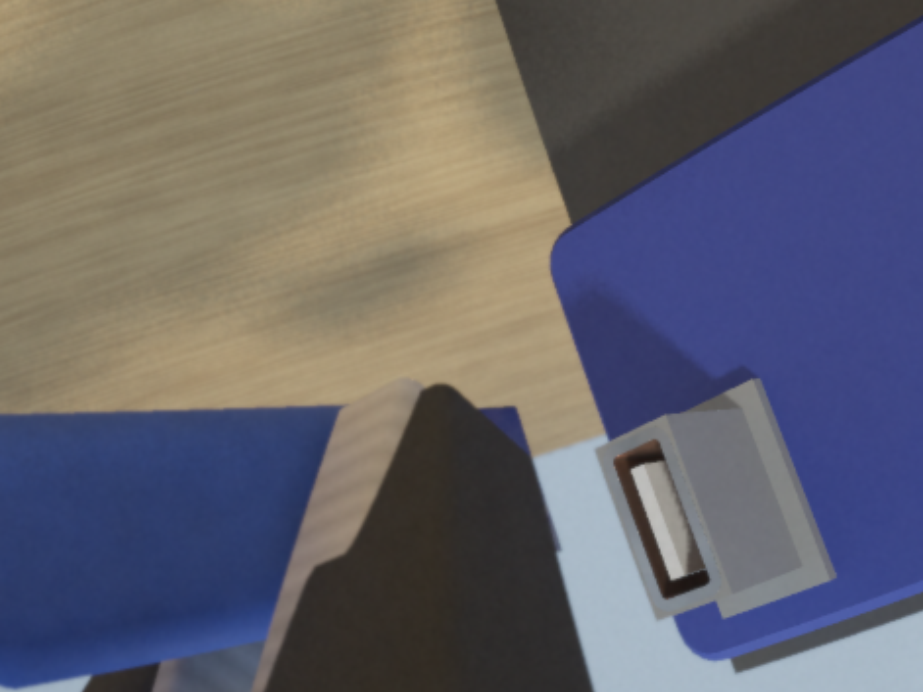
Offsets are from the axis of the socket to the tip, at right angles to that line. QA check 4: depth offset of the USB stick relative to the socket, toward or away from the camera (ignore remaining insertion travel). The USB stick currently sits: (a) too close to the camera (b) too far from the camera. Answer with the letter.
b

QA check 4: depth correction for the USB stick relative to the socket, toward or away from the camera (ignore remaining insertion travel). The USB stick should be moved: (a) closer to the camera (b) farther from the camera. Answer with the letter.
a

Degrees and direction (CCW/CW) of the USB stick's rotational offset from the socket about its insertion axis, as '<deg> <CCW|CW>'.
1.6 CW

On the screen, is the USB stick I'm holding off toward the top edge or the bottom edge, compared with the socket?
top

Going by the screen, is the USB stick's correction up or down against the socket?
The correction is down on the screen.

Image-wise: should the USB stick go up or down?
Down
